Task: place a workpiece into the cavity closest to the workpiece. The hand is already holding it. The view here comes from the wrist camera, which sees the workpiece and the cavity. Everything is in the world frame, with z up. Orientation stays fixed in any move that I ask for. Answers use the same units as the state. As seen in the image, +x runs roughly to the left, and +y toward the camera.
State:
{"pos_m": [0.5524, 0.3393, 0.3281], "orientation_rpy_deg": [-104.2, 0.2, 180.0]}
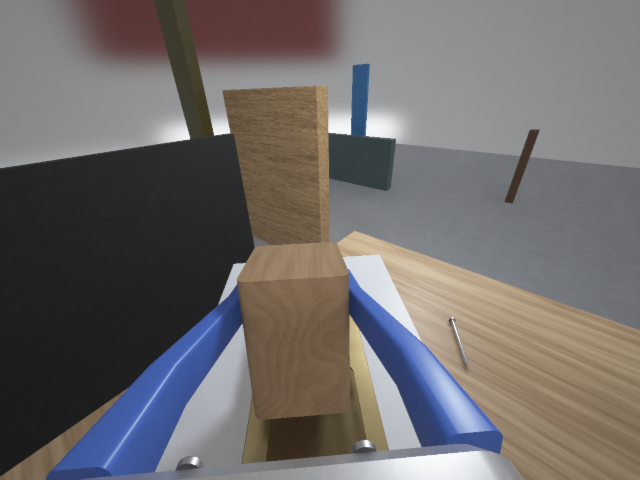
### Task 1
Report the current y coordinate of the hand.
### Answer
0.3393
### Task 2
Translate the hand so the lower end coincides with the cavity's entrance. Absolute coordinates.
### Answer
[0.5455, 0.3569, 0.3212]
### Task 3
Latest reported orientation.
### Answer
[-104.2, 0.2, 180.0]
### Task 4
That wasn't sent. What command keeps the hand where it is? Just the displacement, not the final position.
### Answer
[0.0000, 0.0000, 0.0000]
